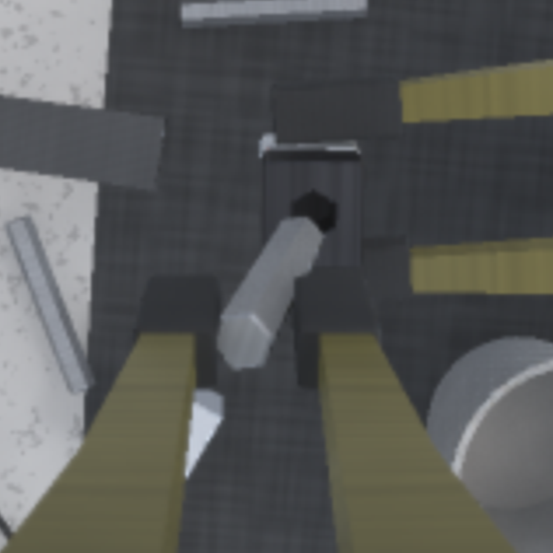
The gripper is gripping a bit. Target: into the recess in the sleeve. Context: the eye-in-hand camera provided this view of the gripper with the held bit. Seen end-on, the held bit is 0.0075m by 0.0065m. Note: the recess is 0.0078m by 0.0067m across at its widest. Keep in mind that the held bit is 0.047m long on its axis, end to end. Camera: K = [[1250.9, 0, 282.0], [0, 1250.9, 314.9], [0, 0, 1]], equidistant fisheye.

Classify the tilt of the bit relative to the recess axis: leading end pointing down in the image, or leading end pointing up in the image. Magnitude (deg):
0°

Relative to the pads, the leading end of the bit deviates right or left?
Right

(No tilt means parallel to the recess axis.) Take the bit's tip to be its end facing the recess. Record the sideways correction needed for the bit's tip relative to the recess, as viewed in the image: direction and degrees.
Left, 10°

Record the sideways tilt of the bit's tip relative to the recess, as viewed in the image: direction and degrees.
Right, 10°

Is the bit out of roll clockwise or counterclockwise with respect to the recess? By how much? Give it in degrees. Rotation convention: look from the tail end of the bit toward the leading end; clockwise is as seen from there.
19° clockwise

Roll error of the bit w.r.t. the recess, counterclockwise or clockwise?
Clockwise
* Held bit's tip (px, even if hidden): (299,238)
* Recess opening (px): (313,215)
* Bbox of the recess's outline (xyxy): [291, 193, 334, 238]
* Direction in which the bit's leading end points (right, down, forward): [0.15, -0.31, 0.94]
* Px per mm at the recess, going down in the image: 6.2
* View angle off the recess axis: 14°

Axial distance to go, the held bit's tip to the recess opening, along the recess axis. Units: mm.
Unclear from nearly end-on: roughly 4 to 24 mm. A look from the side would help.
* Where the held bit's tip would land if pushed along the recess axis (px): (297,223)
